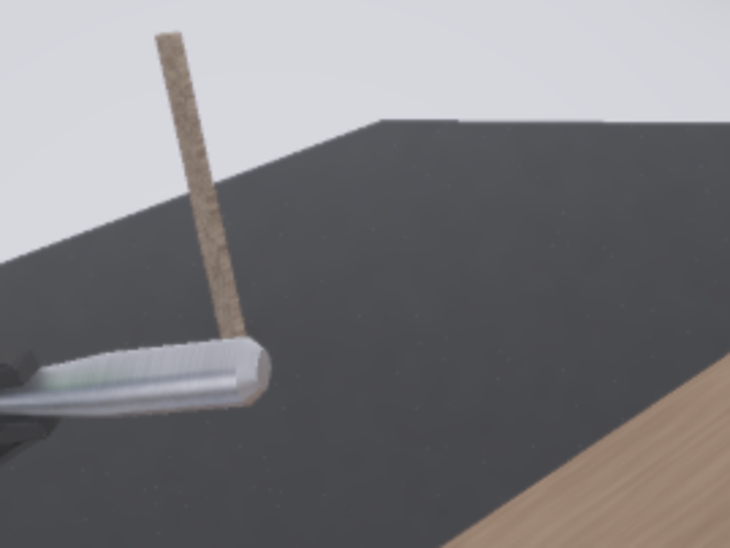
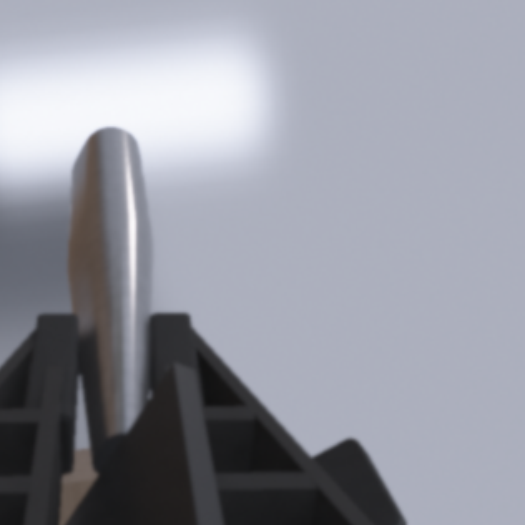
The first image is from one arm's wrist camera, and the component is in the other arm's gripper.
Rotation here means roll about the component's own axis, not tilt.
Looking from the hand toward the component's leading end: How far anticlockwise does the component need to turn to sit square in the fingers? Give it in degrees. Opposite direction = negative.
27
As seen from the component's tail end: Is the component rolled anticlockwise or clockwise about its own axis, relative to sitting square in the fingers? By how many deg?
clockwise, 27°
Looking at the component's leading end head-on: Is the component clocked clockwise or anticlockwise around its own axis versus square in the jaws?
anticlockwise
